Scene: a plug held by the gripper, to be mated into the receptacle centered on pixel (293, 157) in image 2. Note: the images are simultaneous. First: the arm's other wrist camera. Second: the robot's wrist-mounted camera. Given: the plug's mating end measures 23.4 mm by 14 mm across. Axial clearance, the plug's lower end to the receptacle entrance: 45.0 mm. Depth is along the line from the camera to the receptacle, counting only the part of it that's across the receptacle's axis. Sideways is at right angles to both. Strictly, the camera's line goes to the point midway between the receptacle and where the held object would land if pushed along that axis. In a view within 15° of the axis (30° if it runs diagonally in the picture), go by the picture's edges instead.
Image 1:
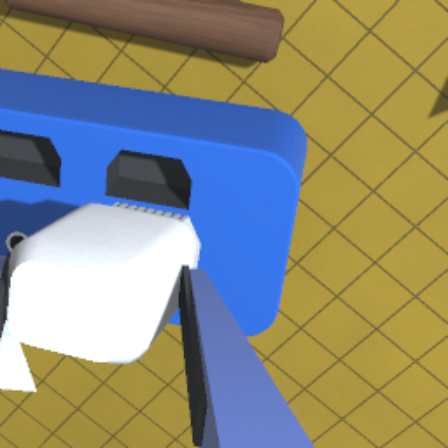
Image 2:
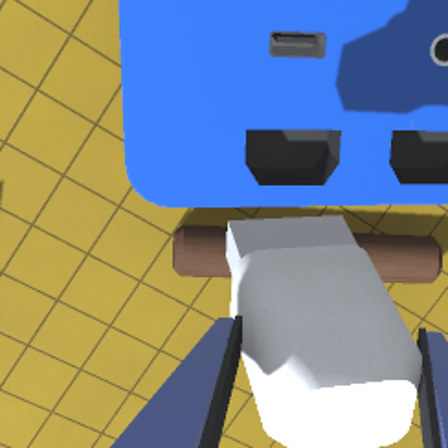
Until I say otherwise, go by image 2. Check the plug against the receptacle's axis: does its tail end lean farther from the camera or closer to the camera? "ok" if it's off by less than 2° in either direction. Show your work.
If it were straight, the plug would be seen about 24° from end-on
It's seen about 36° from end-on
Its tail end leans 36 - 24 = 12° farther from the camera, so its tip points closer to the camera
Answer: Farther
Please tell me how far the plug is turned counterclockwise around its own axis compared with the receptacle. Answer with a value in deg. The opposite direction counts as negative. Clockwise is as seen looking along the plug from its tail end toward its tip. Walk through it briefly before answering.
Across its tip, its midline runs from [226, 249] to [337, 243]
Matched to the receptacle, that would run from [226, 249] to [337, 243]
So it's rolled about 0°
Answer: 0
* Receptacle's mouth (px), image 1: [148, 178]
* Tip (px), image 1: [148, 239]
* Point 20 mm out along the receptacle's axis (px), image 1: [130, 208]
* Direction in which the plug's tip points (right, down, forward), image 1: [0.28, -0.23, 0.93]
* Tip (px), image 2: [283, 246]
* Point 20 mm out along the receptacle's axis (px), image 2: [308, 183]
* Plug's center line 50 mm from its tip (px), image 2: [353, 415]
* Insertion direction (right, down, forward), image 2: [-0.26, -0.42, 0.87]
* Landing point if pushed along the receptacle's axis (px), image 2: [252, 178]
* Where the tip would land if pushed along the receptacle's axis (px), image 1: [186, 167]
